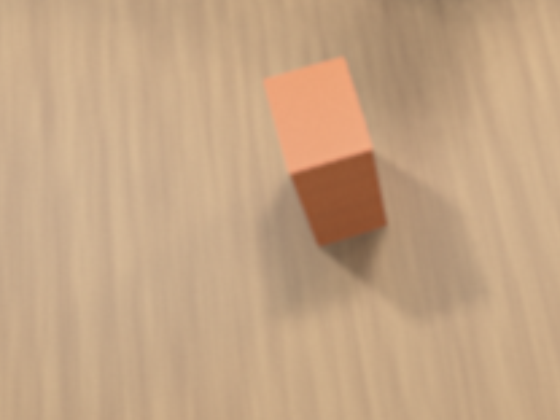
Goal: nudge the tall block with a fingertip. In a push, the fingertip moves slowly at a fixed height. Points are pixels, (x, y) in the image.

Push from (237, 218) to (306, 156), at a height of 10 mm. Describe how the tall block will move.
It slides, and turns clockwise by about 25° (seen from above).
